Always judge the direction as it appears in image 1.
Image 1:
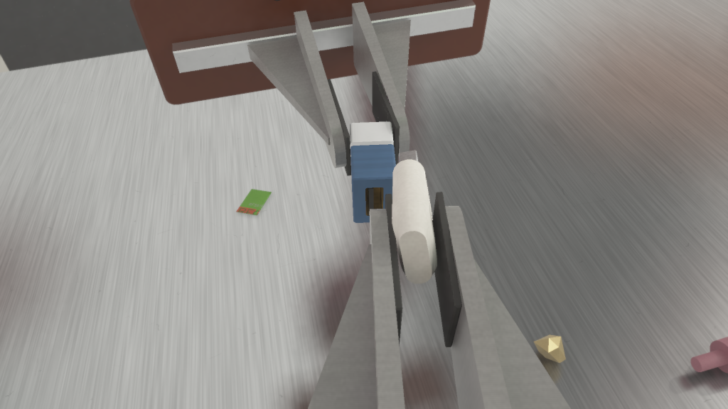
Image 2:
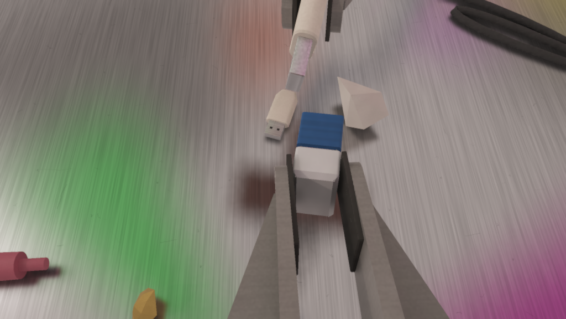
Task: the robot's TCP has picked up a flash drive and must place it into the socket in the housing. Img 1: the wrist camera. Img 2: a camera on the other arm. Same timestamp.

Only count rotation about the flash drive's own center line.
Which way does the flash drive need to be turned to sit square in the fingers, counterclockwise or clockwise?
Clockwise
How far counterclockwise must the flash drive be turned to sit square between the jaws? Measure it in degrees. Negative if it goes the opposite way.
-10
